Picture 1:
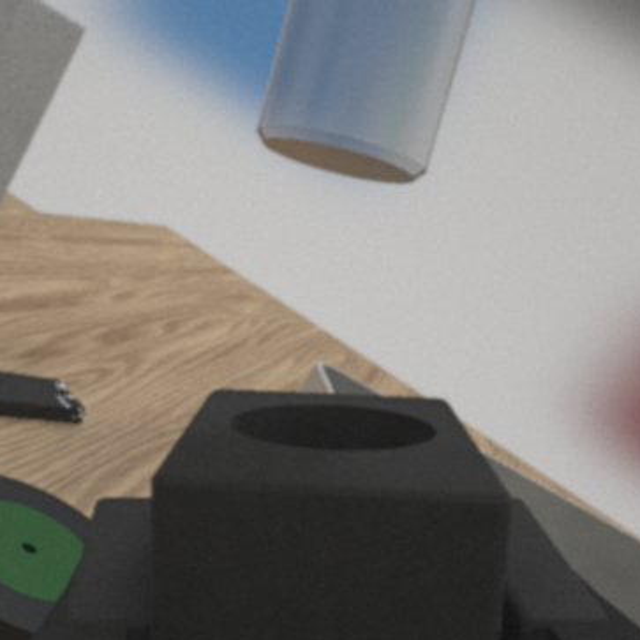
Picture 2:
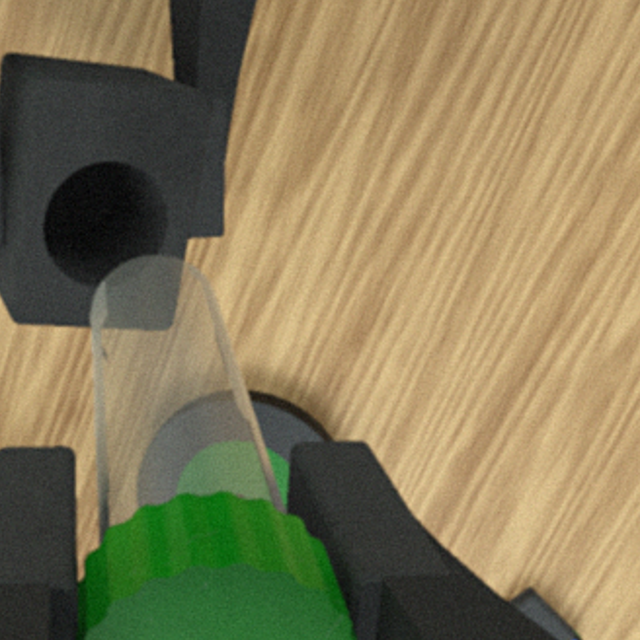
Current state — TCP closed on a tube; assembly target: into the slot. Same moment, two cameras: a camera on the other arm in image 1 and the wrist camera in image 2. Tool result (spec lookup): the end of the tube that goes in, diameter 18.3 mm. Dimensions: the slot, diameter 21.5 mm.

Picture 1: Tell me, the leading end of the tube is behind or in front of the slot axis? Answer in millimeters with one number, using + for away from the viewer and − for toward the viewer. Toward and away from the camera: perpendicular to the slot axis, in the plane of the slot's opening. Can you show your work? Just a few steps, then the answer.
Picture 1: tip at [338, 161], slot at [331, 424]
Picture 2: tip at [154, 311], slot at [106, 225]
Let g be the gap along the axis, d the offset away from picture 1's camera, and s the offset to the right in picture 1
s ≈ -0.7 mm
In picture 1 it looks 27.6 mm out along the axis: 0.98 g + 0.22 d = 27.6
In picture 2 it looks 3.9 mm across the axis (down is positive): 0.79 d + 0.61 s = 3.9
Solving: g = 26.9 mm, d = 5.5 mm
Answer: 5.5

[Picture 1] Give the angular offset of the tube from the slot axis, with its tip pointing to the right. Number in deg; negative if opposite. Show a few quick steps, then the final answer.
Tip at [338, 161]
10 mm back along its center line: [364, 65]
If it were straight, that would be at [342, 60]
The difference has a component of 21.8 px to the right
At about 9.83 px/mm, that's 21.8 / 9.83 = 2.2 mm
Its rear end leans asin(2.2 / 10) = 13° that way, so its tip points to the left
Answer: -13

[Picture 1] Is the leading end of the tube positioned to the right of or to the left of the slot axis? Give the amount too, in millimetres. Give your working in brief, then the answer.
Tip at [338, 161], slot at [331, 424]
Gap along the axis ≈ 27.0 mm
Pushed straight in, it lands at [326, 413]
Its miss has a component of 6.1 px to the left
Scale that way ≈ 9.31 px/mm
Offset = 6.1 / 9.31 = 0.7 mm
Answer: left, 0.7 mm

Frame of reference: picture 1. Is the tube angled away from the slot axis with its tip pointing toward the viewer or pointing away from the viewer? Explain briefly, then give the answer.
If it were straight, the tube would be seen about 94° from end-on
It's seen about 99° from end-on
Its rear end leans 99 - 94 = 5° away from the viewer, so its tip points toward the viewer
Answer: toward
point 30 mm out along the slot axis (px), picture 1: [346, 126]
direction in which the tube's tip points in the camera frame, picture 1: [-0.25, 0.96, 0.14]
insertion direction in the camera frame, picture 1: [-0.02, 0.98, 0.21]
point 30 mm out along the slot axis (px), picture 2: [163, 282]
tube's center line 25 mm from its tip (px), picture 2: [168, 395]
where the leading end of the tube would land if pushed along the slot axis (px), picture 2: [105, 257]
